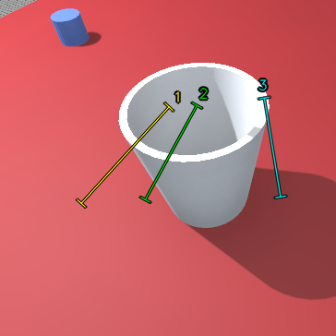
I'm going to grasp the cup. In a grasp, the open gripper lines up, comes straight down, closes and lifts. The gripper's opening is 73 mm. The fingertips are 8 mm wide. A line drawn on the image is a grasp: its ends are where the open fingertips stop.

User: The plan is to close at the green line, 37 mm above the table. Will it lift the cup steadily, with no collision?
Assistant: Yes.
